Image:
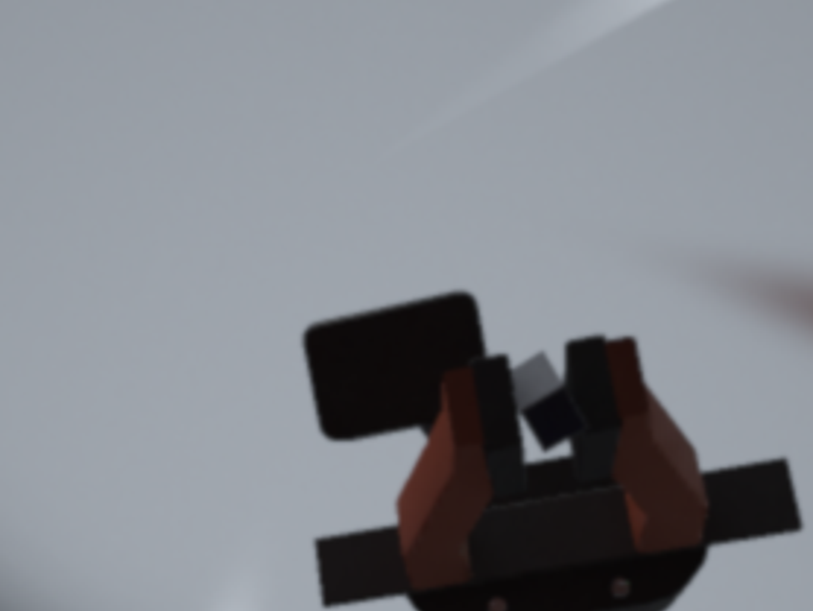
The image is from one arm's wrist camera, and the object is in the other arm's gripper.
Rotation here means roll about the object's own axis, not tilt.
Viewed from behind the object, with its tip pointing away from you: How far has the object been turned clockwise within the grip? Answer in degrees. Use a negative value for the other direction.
21

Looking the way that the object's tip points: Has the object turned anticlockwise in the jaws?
No

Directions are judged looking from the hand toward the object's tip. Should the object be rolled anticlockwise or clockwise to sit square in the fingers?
Anticlockwise
